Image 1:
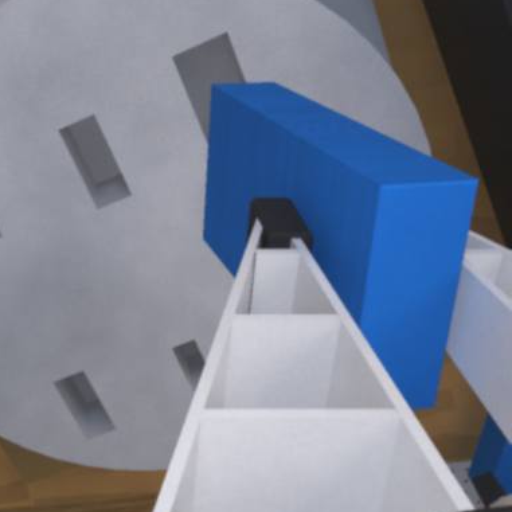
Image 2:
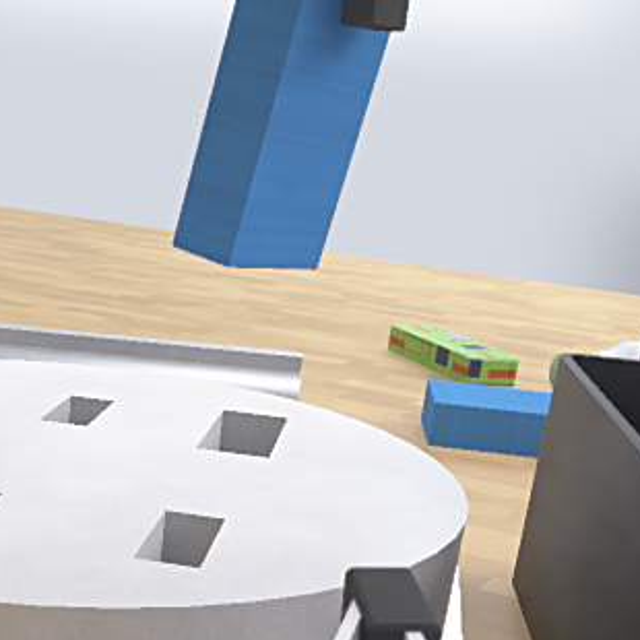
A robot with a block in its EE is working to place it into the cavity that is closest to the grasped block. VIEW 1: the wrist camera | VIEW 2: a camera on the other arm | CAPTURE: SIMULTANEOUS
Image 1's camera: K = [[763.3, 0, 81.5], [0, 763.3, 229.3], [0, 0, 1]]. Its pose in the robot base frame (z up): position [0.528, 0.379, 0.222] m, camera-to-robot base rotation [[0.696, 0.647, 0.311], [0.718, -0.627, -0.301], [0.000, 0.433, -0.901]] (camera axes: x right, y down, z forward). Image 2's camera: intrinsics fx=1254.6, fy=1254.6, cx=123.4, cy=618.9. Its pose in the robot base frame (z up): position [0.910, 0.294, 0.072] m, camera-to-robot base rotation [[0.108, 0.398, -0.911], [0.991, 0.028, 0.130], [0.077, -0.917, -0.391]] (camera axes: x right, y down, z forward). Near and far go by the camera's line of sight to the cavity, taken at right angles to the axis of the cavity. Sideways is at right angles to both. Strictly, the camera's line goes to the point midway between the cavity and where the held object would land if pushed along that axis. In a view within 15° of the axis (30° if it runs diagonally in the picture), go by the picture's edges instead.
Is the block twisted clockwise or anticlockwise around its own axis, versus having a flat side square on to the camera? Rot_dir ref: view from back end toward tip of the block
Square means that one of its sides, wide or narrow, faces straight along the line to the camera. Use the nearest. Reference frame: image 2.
clockwise

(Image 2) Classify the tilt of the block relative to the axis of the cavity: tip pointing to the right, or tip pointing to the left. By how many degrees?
left, 10°

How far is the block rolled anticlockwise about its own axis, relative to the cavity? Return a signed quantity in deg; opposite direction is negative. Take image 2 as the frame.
-25

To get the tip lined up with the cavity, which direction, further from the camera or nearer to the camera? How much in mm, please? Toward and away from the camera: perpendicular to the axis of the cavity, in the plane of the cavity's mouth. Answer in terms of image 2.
nearer, 0.2 mm

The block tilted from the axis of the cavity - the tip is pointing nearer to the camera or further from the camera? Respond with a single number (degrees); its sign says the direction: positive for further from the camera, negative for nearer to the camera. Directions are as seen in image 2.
1
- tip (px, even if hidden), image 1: (236, 162)
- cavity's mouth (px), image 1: (224, 107)
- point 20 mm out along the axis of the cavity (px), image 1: (236, 128)
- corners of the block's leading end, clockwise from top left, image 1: (212, 85), (271, 83), (258, 233), (203, 236)
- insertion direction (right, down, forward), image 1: [0.00, -0.43, 0.90]
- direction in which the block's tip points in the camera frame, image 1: [-0.16, -0.36, 0.92]
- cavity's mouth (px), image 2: (244, 432)
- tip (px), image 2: (247, 259)
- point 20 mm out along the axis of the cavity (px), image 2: (253, 352)
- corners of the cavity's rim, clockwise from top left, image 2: (223, 409), (288, 417), (268, 458), (195, 448)
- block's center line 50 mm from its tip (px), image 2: (311, 35)
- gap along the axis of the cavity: 41.9 mm
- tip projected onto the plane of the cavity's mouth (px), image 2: (227, 430)
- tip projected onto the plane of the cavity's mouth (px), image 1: (211, 114)
